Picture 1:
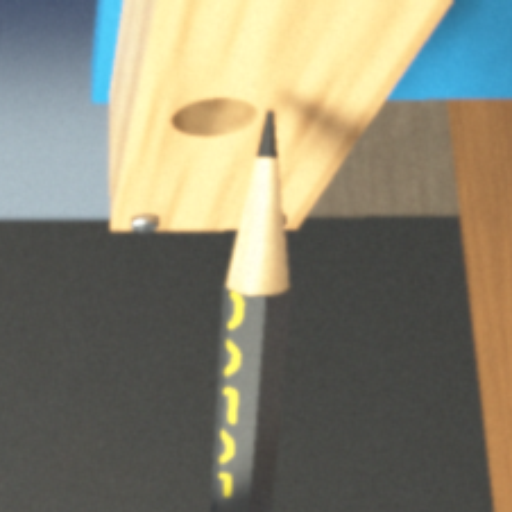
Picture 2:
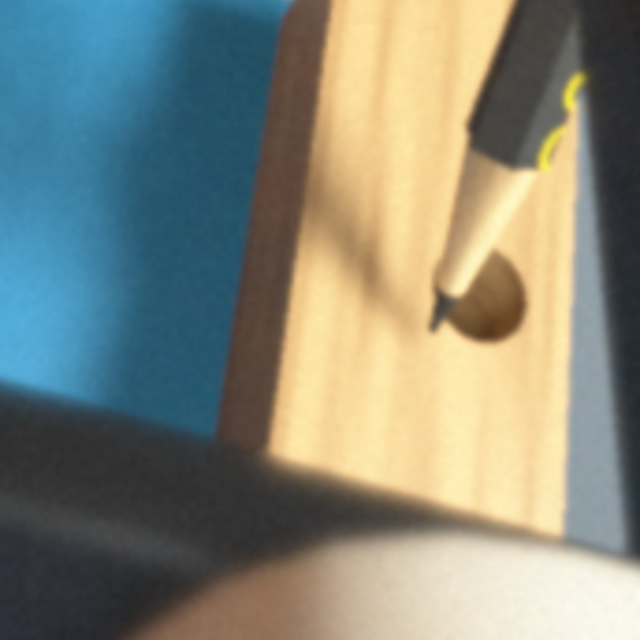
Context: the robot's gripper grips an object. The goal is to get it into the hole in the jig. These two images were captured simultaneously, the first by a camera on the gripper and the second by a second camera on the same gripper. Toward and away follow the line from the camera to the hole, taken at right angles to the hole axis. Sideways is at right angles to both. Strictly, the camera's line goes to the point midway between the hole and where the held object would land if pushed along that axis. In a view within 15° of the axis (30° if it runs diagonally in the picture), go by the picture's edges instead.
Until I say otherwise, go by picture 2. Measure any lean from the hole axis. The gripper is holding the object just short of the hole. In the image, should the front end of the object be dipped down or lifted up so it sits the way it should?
up
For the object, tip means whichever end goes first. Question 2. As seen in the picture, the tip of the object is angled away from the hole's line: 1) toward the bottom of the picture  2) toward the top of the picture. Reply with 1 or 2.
1
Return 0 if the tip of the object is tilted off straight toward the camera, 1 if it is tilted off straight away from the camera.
0
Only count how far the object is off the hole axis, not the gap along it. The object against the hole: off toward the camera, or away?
toward the camera
